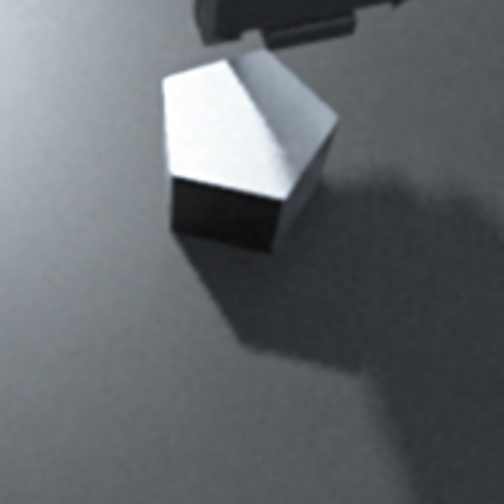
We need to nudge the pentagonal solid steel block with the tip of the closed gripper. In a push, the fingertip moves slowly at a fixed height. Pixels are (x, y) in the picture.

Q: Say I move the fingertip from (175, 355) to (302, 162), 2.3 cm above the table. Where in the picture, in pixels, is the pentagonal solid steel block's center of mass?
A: (240, 154)

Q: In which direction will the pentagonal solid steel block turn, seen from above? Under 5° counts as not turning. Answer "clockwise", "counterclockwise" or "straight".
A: counterclockwise
